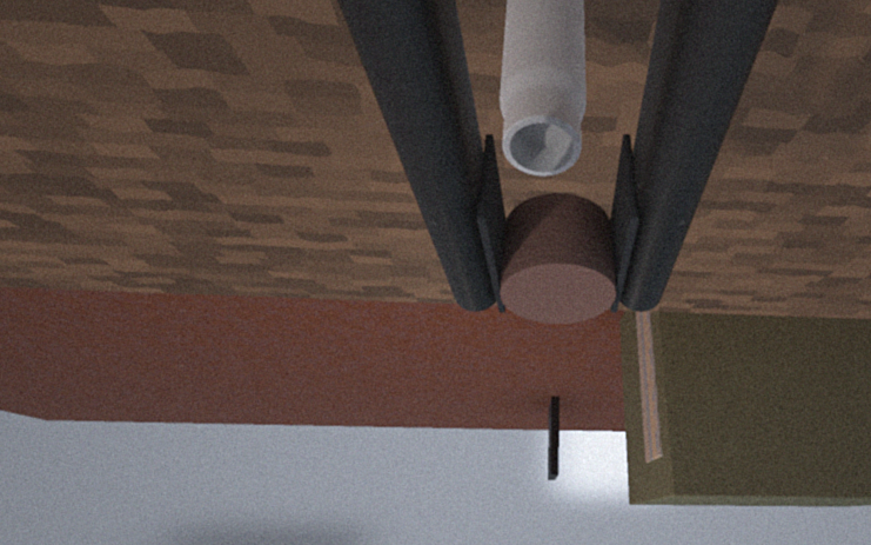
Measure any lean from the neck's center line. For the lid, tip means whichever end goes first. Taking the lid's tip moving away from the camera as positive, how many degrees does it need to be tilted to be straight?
-4°
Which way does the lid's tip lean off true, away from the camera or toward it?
Away
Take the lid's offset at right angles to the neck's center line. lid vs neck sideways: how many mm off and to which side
4.8 mm, right
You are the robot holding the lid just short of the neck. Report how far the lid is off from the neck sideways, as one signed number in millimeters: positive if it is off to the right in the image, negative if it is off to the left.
+4.8 mm
